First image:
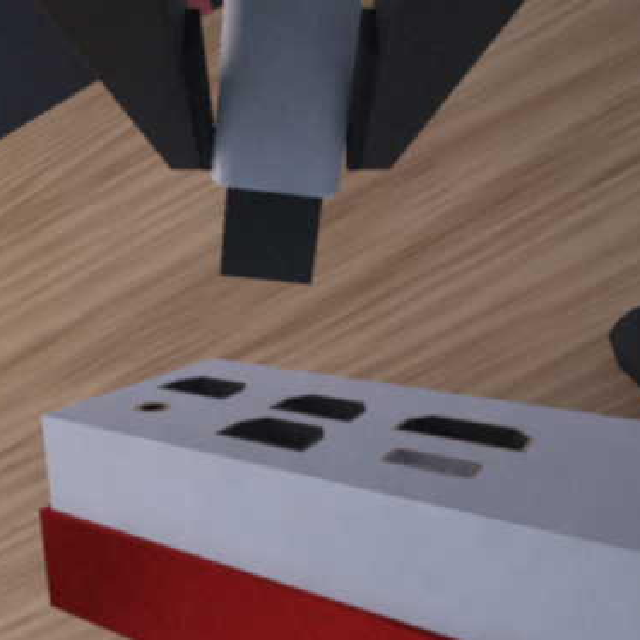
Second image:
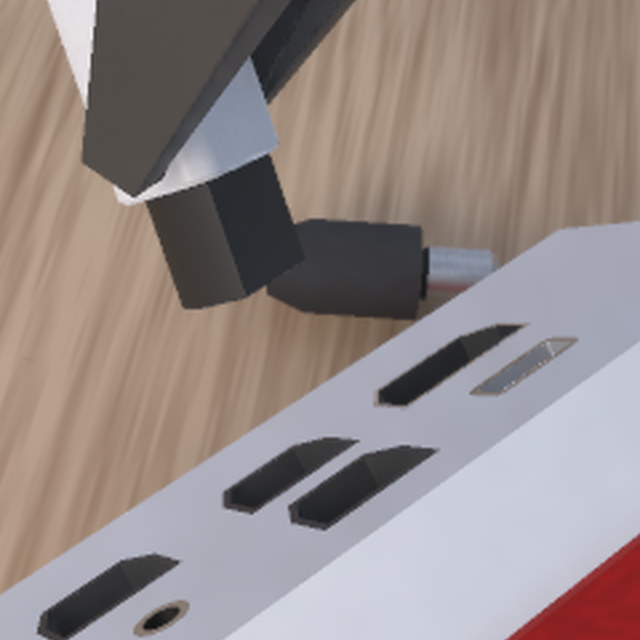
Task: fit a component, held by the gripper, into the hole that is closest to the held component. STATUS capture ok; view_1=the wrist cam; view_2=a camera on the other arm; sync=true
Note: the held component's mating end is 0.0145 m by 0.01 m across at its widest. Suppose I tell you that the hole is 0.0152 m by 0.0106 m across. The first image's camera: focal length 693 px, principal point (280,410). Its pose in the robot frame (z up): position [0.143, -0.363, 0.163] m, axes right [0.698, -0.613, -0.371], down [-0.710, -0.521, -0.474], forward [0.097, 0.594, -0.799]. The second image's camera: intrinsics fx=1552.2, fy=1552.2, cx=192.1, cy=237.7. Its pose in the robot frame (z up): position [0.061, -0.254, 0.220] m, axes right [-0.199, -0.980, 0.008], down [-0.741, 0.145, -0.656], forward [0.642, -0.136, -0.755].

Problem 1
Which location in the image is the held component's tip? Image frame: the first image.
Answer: (266,274)
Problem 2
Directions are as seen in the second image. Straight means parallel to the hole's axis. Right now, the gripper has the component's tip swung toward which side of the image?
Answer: Left
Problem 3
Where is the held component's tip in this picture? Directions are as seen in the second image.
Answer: (241,288)
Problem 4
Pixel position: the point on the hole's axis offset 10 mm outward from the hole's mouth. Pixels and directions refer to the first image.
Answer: (275,375)
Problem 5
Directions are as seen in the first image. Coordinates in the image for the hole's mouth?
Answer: (276,431)
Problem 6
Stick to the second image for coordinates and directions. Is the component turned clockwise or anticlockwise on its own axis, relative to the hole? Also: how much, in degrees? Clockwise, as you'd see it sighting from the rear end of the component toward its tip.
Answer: Anticlockwise, 30.9°
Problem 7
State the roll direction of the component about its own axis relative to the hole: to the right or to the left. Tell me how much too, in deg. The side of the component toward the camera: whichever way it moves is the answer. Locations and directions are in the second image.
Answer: Right, 30.9°
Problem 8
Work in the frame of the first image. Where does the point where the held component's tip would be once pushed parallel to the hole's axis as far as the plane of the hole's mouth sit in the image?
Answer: (267,429)
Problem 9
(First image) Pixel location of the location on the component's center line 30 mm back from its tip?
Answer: (287,72)
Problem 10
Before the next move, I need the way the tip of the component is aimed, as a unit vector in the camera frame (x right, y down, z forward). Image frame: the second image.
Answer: [0.33, 0.94, 0.10]
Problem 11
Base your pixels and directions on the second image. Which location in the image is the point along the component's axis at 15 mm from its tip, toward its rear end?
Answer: (197,163)
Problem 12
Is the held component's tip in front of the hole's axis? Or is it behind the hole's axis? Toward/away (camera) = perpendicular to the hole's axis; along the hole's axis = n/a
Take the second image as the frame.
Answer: In front
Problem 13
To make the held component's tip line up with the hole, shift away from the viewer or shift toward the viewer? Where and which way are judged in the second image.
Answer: Away
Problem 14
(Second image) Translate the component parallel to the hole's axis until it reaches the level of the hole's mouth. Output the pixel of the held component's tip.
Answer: (341,492)
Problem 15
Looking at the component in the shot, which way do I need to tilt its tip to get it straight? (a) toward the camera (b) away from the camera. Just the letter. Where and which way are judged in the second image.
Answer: b
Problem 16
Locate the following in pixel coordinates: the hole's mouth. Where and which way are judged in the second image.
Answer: (354,484)
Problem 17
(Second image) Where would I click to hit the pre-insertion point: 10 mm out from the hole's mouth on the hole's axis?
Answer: (317,409)
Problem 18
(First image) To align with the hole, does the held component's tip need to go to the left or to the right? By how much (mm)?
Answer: Right, 1.5 mm
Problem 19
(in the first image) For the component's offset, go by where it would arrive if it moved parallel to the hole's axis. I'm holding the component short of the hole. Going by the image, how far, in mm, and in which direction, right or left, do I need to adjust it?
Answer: 1.5 mm, right
